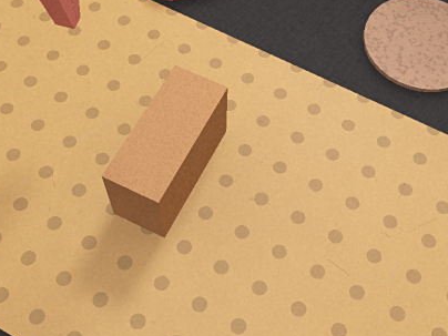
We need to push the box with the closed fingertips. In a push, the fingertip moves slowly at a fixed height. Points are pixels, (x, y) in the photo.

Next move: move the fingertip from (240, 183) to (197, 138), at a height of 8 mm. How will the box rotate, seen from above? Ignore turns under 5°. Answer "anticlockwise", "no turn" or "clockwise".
anticlockwise
